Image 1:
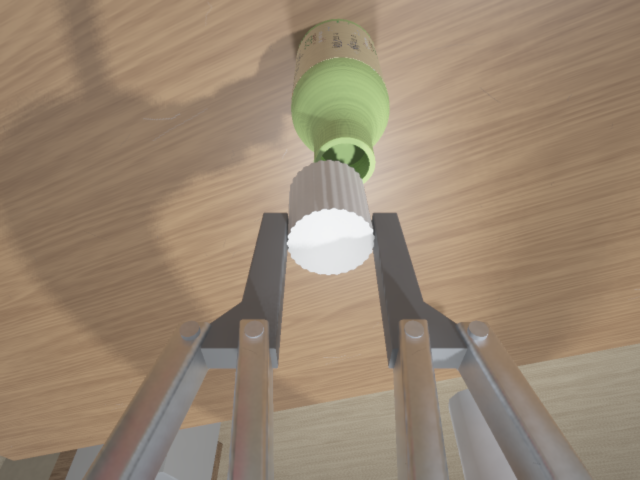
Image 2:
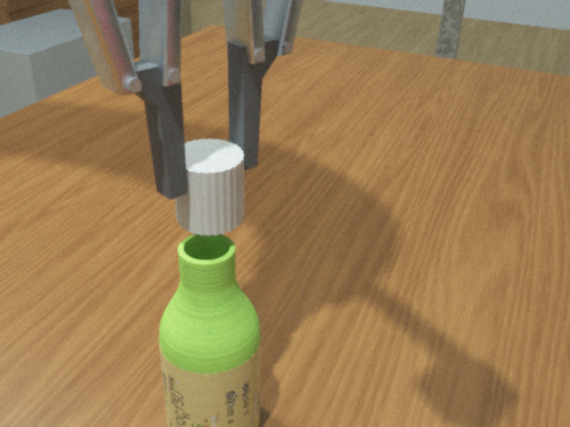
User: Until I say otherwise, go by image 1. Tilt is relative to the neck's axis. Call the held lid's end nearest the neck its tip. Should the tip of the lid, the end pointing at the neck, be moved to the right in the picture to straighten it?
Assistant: Yes
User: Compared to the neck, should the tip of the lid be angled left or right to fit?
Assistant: Right.
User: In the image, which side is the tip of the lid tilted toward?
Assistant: Left
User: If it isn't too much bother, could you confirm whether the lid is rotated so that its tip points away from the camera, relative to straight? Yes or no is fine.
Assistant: Yes
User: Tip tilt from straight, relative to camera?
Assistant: 2° away from the camera.
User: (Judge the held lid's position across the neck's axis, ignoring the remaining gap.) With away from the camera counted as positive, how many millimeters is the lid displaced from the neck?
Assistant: 5.1 mm
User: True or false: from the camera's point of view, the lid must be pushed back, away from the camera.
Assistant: False
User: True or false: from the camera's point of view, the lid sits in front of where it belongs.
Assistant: False
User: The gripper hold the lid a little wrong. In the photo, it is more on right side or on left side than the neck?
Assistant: Left side
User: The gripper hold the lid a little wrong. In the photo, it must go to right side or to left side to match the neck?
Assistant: Right side
